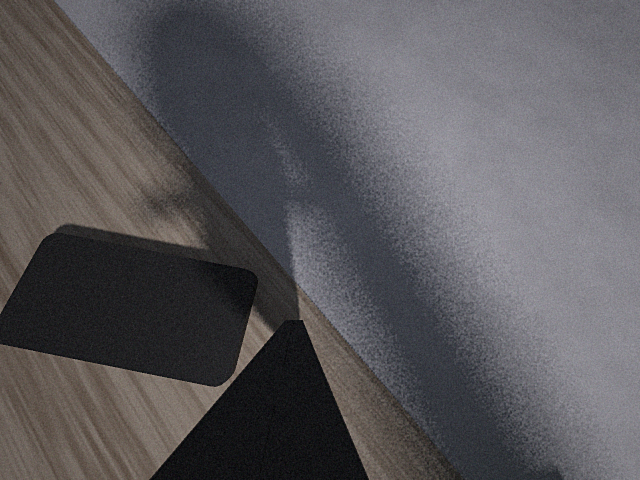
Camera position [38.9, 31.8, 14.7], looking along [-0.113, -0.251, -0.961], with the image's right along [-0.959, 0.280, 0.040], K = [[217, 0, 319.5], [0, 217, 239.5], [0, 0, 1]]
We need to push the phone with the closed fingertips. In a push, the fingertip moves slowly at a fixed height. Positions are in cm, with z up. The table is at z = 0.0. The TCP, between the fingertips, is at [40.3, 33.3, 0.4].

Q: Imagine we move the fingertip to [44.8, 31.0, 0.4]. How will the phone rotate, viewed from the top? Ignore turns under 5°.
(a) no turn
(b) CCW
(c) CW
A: a

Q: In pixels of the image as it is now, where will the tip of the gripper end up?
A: [213, 317]

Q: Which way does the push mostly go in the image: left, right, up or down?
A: left

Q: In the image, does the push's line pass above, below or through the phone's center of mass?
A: Through it
